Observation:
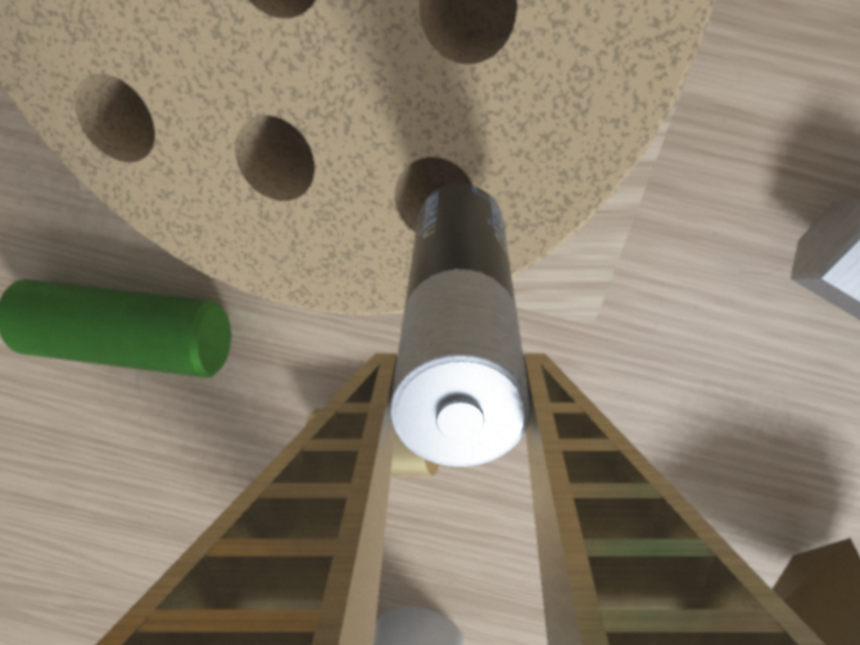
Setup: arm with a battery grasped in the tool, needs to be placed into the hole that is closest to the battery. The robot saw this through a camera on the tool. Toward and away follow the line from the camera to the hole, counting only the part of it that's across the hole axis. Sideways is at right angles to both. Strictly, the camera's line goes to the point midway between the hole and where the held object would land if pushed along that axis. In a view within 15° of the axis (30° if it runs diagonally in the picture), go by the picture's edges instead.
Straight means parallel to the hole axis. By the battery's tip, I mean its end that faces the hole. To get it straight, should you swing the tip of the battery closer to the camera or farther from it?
closer
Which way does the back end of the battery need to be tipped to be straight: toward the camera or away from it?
The back end needs to be tipped away from the camera.
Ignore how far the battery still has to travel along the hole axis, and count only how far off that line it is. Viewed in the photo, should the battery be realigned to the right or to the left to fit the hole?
Left
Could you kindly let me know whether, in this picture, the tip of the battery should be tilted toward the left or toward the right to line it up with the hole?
The tip should be tilted toward the right.
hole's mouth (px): (435, 200)
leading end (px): (460, 226)
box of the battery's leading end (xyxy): [417, 183, 503, 267]
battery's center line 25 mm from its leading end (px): (460, 279)
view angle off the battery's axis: 21.2°
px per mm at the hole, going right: 4.5
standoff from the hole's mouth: 13.2 mm
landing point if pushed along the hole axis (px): (469, 205)
